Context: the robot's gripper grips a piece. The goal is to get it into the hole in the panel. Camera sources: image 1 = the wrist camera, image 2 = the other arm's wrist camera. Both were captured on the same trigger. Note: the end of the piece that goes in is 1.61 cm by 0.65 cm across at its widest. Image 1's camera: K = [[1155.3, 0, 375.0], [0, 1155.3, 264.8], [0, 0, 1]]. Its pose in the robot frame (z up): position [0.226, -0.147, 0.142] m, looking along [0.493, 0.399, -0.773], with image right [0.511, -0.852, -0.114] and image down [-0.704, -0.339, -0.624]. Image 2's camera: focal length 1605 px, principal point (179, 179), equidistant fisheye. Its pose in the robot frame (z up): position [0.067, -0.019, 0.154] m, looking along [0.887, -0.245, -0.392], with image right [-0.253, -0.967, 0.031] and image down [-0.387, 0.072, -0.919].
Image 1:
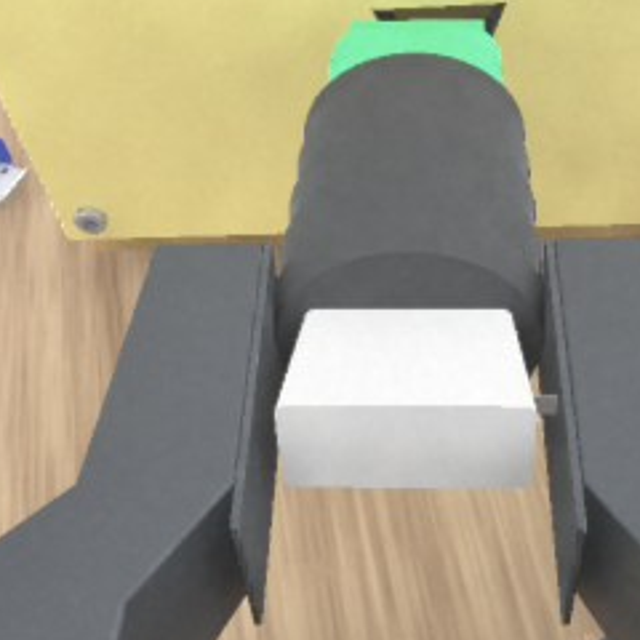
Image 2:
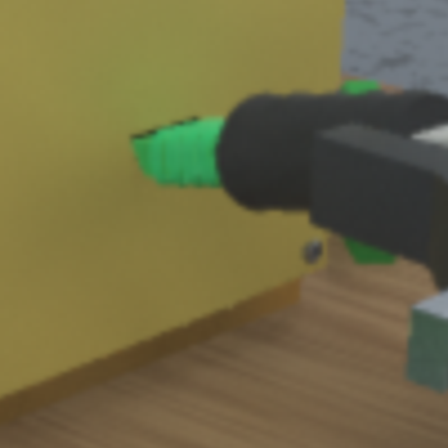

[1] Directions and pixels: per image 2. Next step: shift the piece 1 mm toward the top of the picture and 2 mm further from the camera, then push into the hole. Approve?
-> No. Swing the piece's tail end 16 deg toward the bottom of the picture and 6 deg further from the camera, pivoting on its tip. Roll it 4 deg anticlockwise, as seen from its tail end. Then make that move, and slide it straight in.
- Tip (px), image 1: (416, 44)
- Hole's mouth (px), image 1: (440, 28)
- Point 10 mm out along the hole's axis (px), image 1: (438, 83)
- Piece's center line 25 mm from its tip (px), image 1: (413, 142)
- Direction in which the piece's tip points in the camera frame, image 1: [0.04, -0.56, 0.82]
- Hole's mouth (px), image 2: (165, 143)
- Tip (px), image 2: (164, 151)
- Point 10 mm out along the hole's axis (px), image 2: (204, 160)
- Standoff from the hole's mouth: 3 mm
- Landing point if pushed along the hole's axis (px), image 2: (153, 146)
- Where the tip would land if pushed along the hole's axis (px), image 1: (417, 28)
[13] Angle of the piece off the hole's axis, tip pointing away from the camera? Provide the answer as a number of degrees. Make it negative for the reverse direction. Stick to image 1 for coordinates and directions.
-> 17
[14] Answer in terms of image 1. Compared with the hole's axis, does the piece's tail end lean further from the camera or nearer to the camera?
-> Nearer
